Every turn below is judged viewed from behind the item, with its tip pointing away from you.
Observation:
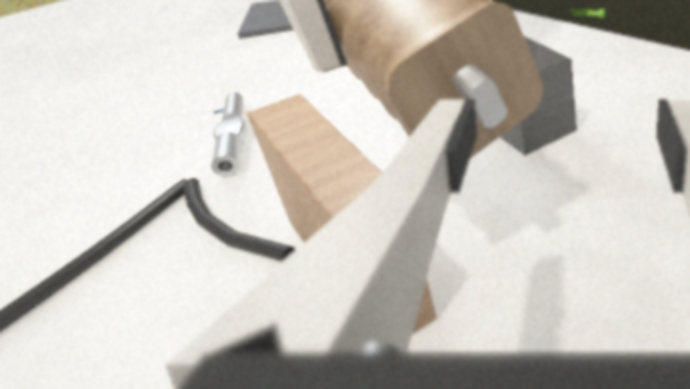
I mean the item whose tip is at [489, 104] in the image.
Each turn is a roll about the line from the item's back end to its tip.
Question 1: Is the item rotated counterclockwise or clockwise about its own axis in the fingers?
Clockwise
